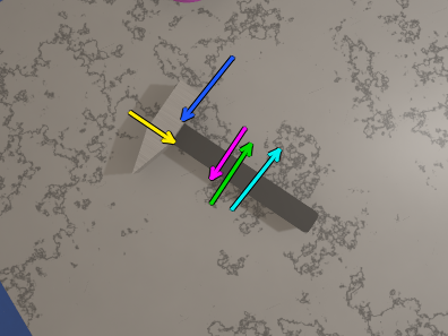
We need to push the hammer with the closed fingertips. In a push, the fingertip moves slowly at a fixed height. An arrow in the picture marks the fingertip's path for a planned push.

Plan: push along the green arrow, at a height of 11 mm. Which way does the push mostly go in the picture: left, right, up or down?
up

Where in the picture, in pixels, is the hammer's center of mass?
(176, 128)

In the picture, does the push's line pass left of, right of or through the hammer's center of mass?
Right of it

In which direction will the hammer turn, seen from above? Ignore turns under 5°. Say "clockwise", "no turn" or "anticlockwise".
anticlockwise
